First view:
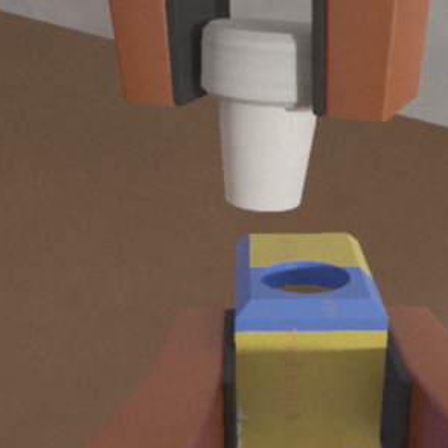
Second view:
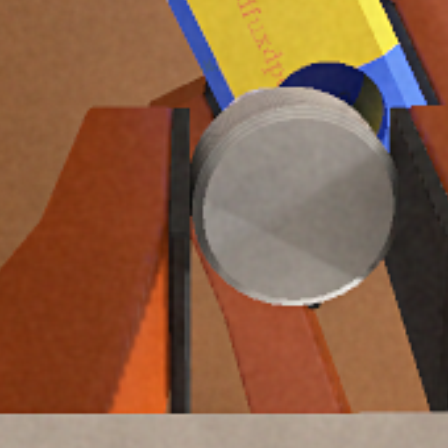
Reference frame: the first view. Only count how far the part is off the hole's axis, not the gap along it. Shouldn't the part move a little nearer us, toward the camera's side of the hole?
Yes
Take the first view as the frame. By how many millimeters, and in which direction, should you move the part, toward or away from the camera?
4 mm toward the camera
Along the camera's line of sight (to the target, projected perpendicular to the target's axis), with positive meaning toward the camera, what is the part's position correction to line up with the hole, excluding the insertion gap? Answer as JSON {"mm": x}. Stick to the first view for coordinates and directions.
{"mm": 4}
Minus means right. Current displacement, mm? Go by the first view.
7 mm
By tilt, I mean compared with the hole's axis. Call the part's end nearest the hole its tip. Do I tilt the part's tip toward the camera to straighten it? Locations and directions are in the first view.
Yes.
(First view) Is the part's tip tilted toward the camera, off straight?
No.
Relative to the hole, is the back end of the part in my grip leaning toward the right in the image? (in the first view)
Yes
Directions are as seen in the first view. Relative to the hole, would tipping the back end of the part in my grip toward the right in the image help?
No
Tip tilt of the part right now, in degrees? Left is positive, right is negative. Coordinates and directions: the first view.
+3°
